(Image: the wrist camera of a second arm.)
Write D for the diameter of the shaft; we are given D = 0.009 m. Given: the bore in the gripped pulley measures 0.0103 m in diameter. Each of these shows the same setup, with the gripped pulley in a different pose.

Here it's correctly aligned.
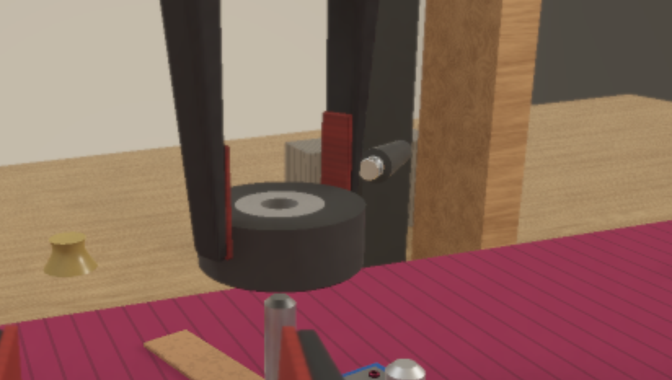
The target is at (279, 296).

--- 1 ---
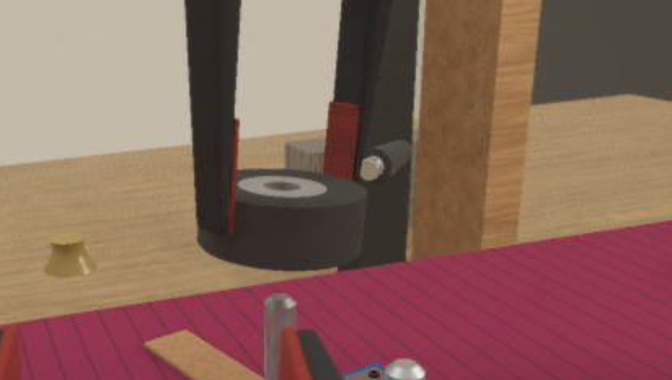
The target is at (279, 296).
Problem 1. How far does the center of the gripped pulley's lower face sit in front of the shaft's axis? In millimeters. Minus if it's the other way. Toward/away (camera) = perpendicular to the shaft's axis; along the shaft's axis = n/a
-3
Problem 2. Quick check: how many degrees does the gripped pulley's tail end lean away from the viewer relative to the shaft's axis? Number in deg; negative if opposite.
2
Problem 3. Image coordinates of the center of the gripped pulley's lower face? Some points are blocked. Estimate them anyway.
(277, 245)
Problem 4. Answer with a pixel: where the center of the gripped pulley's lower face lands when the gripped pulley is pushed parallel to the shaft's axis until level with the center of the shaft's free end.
(277, 292)

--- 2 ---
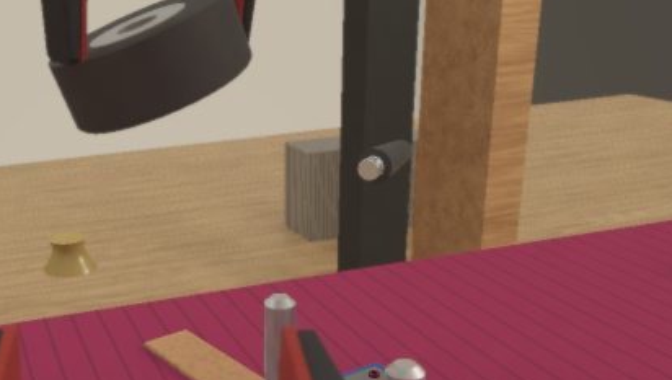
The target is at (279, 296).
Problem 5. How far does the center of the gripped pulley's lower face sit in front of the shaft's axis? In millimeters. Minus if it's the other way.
17
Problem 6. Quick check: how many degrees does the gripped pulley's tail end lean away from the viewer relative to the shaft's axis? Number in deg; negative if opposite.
-6
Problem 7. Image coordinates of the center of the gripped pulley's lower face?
(164, 91)
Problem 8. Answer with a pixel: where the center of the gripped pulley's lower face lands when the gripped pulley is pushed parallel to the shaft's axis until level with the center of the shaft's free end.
(176, 323)

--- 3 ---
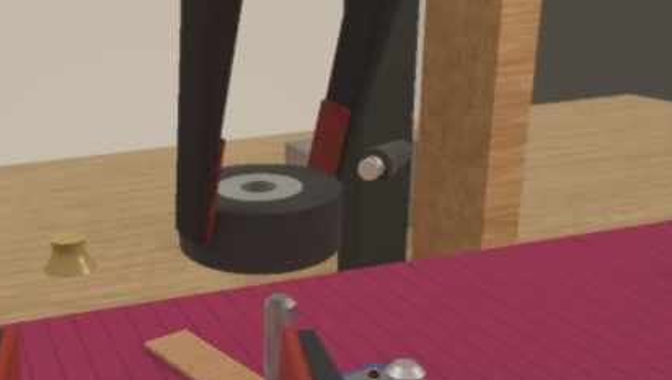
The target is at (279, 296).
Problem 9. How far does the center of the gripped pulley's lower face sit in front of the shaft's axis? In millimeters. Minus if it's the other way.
-6
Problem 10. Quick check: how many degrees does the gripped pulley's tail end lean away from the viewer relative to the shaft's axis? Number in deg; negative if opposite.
-2
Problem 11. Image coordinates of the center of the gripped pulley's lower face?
(258, 243)
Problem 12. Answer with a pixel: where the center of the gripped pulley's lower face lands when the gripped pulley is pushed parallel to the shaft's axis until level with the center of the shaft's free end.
(259, 288)

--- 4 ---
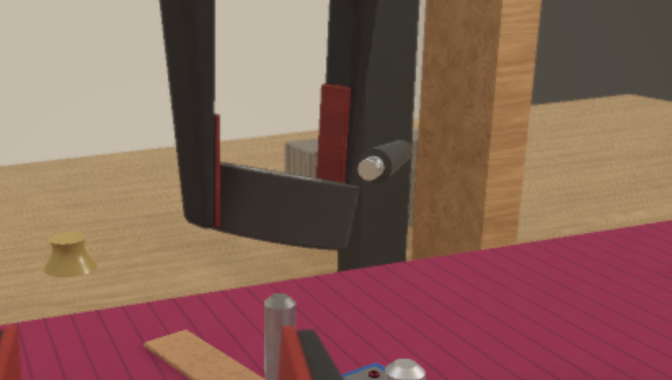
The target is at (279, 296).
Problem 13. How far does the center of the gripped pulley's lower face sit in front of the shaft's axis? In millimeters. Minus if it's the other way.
-4
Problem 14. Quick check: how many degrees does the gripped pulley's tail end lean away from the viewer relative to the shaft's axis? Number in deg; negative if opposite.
13
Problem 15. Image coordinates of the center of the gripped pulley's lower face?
(265, 233)
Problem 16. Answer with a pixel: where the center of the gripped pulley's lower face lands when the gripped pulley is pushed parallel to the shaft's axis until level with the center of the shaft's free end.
(266, 290)

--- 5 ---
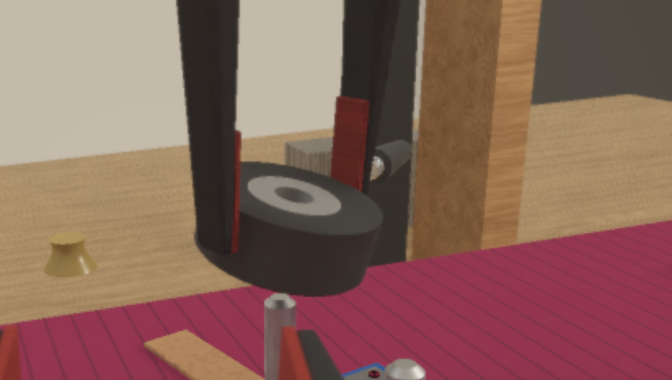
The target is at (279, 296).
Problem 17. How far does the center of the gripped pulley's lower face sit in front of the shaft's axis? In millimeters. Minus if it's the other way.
12
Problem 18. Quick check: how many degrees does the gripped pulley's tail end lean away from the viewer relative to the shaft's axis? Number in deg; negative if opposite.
-4
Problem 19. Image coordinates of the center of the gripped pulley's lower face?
(278, 254)
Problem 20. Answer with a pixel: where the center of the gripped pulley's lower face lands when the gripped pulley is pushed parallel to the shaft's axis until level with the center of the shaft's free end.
(278, 313)

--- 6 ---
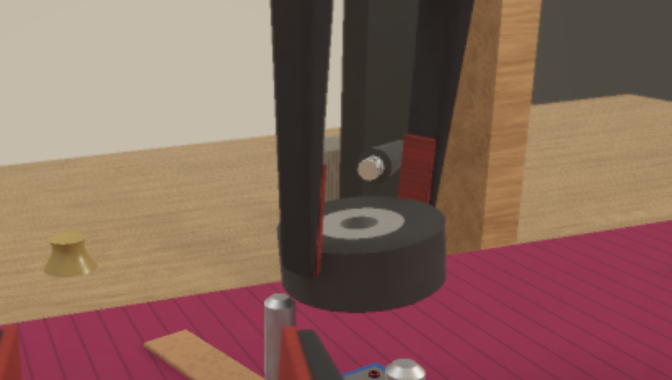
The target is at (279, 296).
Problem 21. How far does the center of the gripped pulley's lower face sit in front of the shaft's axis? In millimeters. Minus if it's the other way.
-8
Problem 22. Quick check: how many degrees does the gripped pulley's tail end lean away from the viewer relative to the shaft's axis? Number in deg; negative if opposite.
-2
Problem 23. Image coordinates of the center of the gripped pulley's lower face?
(362, 278)
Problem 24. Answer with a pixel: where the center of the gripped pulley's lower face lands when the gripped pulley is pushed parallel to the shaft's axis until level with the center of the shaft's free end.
(361, 287)

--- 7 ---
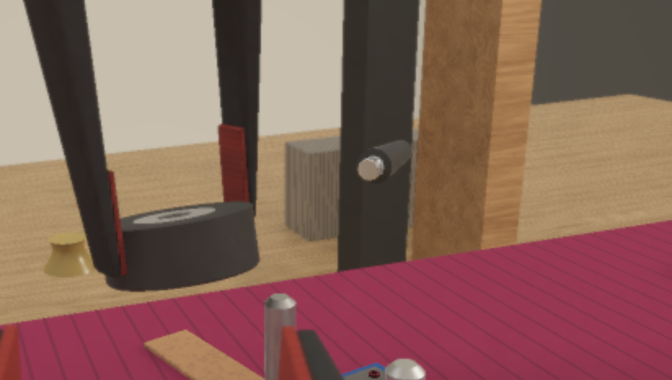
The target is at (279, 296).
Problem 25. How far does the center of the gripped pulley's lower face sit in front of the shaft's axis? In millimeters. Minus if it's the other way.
-8
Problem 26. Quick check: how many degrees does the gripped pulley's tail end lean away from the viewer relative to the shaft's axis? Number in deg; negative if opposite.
10
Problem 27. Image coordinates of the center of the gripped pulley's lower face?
(183, 272)
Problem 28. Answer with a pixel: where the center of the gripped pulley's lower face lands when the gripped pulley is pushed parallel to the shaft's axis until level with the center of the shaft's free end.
(183, 288)
